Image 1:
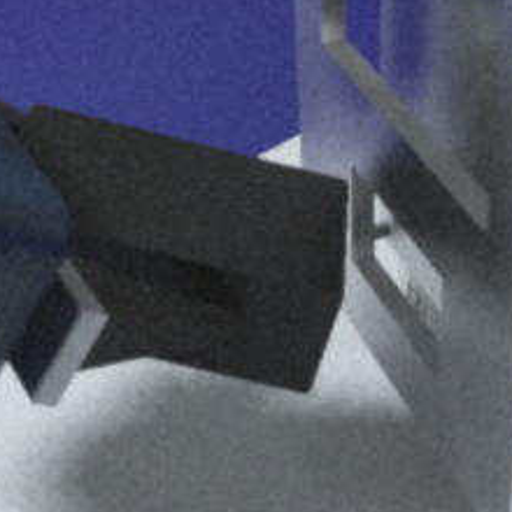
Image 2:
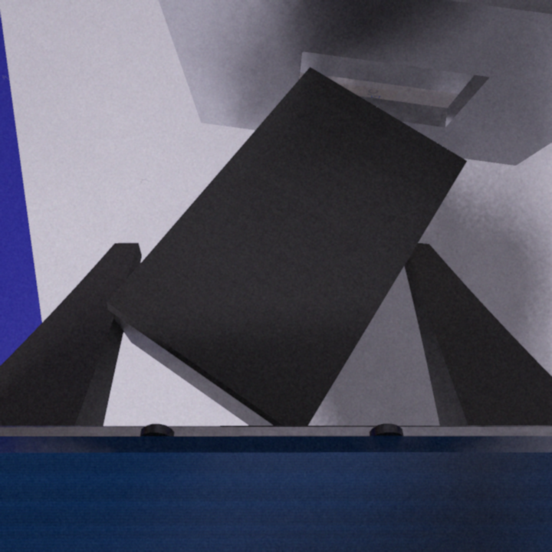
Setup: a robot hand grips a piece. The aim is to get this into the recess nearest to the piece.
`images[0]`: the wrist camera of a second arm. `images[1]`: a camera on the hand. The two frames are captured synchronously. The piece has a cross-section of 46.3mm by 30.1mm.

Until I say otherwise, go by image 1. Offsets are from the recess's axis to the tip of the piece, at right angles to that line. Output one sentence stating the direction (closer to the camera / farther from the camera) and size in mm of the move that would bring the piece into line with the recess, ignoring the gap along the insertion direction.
Move it 0.8 mm closer to the camera.
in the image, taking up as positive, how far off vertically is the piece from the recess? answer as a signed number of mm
+1.0 mm
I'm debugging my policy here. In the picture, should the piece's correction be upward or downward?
Downward
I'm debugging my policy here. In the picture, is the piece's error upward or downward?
Upward
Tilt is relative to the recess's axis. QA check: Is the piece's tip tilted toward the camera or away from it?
The tip is tilted 8° toward the camera.
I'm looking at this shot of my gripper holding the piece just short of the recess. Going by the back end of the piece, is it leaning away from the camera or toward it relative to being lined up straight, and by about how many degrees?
Away from the camera, 8°
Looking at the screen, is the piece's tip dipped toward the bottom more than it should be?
Yes
